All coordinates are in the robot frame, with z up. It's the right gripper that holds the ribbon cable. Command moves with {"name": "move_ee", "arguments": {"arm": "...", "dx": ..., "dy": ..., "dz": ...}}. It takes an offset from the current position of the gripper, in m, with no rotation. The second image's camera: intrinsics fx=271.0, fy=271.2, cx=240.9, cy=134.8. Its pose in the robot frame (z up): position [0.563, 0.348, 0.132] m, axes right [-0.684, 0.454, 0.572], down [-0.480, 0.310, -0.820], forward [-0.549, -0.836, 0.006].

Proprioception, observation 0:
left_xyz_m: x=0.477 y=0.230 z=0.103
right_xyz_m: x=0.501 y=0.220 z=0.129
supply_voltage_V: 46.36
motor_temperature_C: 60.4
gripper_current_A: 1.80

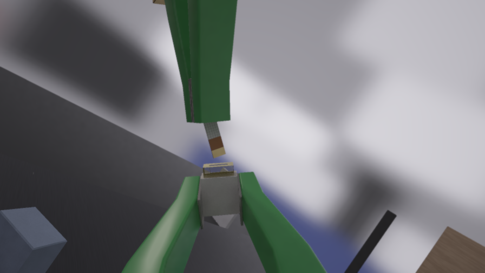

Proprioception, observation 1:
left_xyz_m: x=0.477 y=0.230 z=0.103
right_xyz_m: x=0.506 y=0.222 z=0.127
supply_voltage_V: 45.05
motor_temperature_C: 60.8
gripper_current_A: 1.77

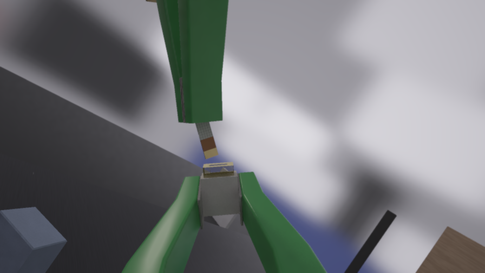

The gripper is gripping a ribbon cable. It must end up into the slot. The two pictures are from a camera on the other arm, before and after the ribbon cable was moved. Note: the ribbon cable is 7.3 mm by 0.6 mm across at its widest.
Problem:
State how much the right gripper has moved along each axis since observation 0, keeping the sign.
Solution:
x=0.005 y=0.002 z=-0.002

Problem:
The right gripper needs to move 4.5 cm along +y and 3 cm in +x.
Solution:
{"name": "move_ee", "arguments": {"arm": "right", "dx": 0.030, "dy": 0.045, "dz": 0.000}}
